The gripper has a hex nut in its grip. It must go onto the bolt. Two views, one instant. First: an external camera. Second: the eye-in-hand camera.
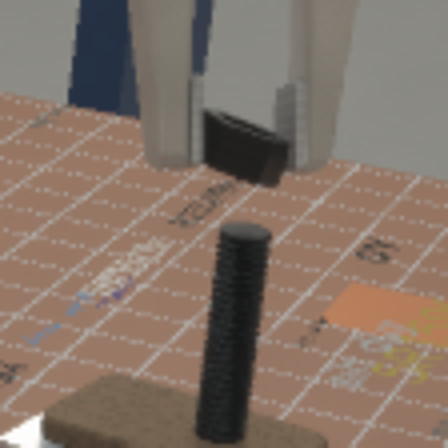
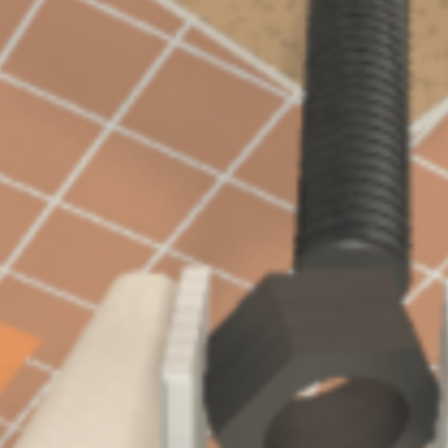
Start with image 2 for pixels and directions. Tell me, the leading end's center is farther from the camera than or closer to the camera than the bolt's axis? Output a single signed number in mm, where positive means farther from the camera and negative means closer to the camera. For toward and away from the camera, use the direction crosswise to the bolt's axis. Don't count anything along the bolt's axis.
-3.9
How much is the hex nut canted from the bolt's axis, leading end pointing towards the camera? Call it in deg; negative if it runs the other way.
-5
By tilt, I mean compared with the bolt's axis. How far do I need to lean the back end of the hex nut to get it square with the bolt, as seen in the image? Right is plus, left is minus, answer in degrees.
-17°
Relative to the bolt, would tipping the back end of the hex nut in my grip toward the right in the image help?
No
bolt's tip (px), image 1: (245, 230)
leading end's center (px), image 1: (229, 170)
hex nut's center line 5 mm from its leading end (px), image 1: (240, 144)
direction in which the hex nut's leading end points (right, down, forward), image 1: [-0.37, 0.92, -0.11]
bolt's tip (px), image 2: (351, 284)
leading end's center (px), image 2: (306, 346)
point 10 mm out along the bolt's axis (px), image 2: (348, 383)
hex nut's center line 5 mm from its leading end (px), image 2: (324, 395)
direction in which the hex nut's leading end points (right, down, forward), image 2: [-0.25, -0.71, 0.66]
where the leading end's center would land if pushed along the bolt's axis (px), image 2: (311, 250)
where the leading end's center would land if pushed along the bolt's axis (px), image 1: (223, 222)
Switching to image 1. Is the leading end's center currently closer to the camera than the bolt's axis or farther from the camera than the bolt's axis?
farther
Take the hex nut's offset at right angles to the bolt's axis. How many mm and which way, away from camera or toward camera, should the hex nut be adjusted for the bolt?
2.9 mm toward the camera.
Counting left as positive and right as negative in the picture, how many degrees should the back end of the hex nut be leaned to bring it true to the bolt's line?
15°
